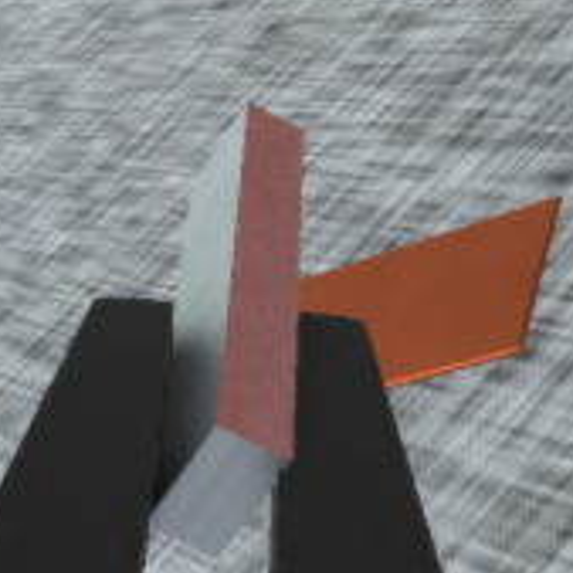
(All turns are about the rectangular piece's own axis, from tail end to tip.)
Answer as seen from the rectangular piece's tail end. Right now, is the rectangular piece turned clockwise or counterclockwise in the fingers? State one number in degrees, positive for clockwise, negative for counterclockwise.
+25
